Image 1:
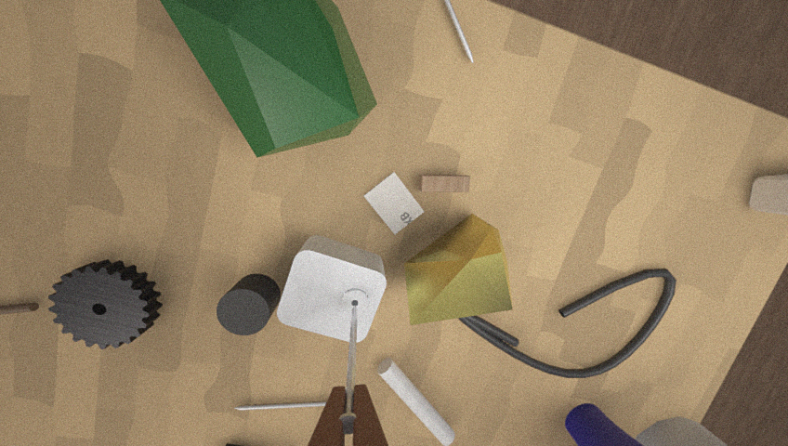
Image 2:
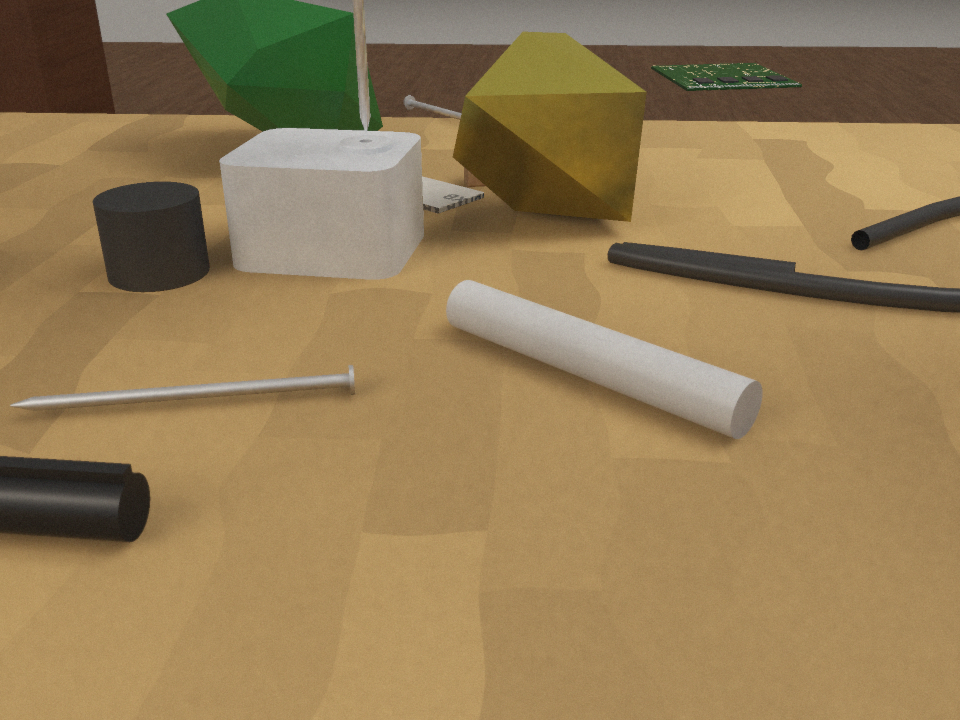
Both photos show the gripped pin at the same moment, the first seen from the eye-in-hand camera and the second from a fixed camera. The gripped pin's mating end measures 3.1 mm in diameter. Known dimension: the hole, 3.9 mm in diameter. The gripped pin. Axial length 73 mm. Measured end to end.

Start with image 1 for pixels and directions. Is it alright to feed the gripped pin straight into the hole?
Yes. It's lined up and straight, so guide it straight in.
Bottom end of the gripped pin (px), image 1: [355, 305]
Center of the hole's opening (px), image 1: [354, 303]
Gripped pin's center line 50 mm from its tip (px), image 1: [351, 370]
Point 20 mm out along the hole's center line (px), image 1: [353, 322]
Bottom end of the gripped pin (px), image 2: [366, 132]
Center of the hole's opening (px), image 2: [365, 141]
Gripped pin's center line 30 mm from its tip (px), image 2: [359, 26]
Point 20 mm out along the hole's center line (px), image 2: [361, 71]
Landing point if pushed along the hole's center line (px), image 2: [366, 141]
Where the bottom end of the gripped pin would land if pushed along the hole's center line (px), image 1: [355, 303]
